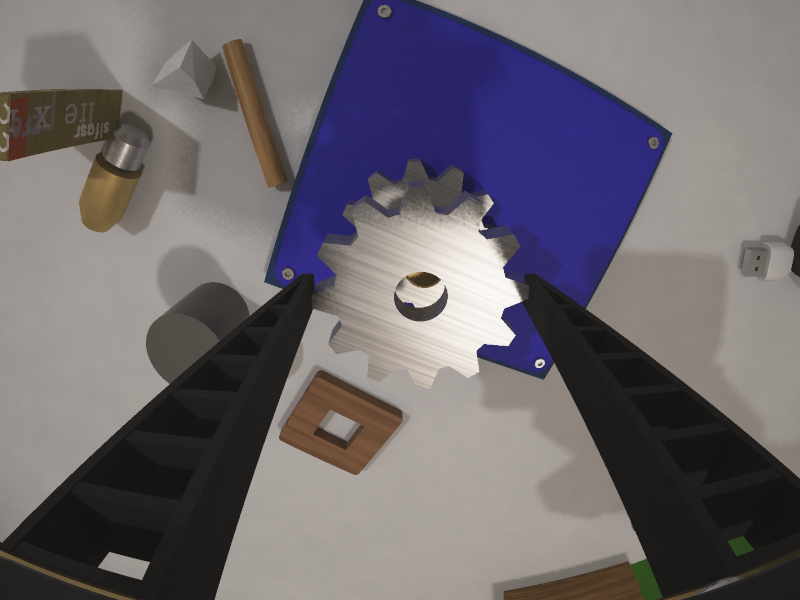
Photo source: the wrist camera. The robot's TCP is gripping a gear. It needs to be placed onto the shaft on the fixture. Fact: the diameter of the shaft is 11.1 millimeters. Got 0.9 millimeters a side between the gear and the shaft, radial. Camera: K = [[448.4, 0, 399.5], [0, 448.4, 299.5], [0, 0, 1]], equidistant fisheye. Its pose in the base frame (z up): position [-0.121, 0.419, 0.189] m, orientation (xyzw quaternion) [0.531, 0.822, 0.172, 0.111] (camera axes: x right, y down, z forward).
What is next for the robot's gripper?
Shift the gear 2 mm to the right and 1 mm toward the viewer. Then guide it straight on.
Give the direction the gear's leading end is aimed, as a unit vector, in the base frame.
[0.00, 0.00, -1.00]
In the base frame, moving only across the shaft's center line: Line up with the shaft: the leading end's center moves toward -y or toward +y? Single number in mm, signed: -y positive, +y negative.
-1
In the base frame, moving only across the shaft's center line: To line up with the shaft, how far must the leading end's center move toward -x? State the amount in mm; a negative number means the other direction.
2
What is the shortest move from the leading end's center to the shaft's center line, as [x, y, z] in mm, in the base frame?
[-2.2, 0.8, 0.0]
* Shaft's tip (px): (424, 269)
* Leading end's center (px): (419, 284)
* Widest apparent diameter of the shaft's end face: 35 px
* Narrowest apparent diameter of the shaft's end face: 33 px
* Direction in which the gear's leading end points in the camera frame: [0.00, -0.40, 0.92]
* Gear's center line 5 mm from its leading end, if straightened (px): (420, 292)
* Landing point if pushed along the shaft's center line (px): (418, 275)
